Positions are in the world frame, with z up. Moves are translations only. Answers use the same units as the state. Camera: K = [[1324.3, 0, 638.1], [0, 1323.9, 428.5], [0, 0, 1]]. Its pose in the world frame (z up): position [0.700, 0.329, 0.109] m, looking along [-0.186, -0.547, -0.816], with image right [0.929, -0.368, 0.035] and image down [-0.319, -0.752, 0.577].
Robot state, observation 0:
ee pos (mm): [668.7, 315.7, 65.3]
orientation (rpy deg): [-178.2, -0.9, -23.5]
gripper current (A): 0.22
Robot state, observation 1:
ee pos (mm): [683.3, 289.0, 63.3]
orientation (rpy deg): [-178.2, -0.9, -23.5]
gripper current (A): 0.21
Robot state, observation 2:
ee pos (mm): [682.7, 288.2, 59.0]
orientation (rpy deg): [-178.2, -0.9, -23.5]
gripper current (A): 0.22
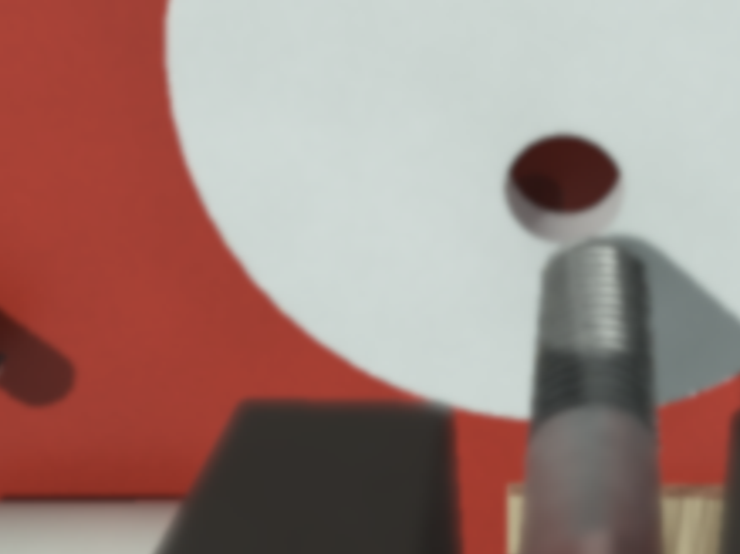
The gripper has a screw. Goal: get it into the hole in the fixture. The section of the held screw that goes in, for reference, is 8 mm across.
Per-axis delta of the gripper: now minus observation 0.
[14.0, -27.5, -6.3]

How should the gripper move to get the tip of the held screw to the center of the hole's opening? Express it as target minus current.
[0.2, 6.2, -2.8]

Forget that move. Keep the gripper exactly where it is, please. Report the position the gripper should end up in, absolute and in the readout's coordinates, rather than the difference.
[682.7, 288.2, 59.0]

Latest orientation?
[-178.2, -0.9, -23.5]
